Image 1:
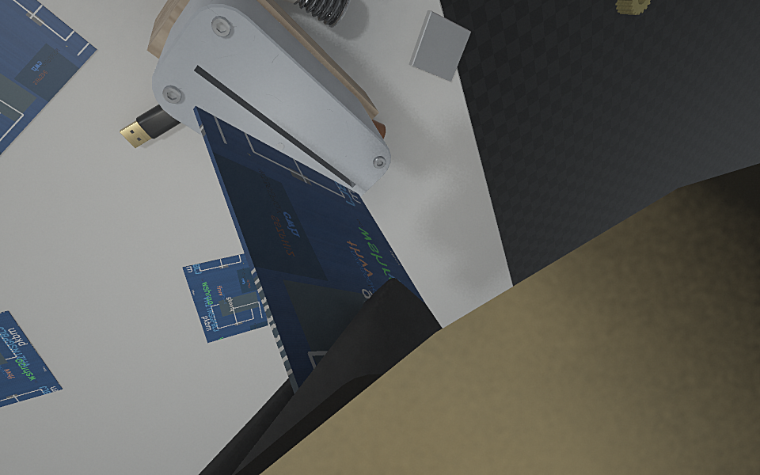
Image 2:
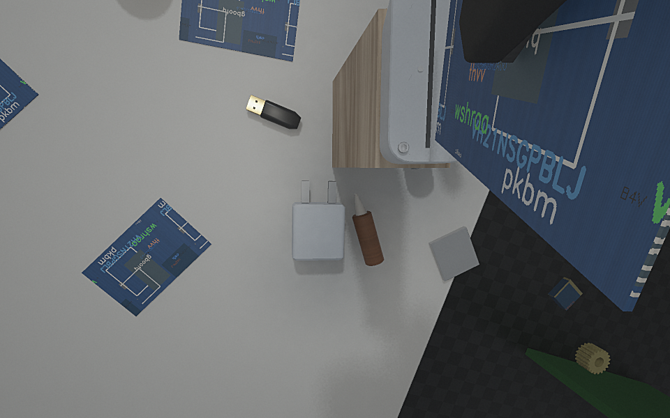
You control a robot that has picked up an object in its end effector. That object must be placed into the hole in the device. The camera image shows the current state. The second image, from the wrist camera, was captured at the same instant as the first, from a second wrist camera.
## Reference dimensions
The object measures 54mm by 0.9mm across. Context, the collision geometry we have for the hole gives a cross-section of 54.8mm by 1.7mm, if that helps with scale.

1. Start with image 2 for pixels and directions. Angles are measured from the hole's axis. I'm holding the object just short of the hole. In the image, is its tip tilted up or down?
Up

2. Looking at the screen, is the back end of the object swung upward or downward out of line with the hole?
downward

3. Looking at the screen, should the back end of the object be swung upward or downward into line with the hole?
upward

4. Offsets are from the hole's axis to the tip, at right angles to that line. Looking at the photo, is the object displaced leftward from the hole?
No

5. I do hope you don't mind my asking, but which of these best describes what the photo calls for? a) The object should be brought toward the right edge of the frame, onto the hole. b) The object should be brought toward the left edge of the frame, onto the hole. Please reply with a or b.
b

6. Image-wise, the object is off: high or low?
High

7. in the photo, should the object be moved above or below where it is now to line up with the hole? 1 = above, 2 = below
2

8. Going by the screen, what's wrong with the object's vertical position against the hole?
It's high
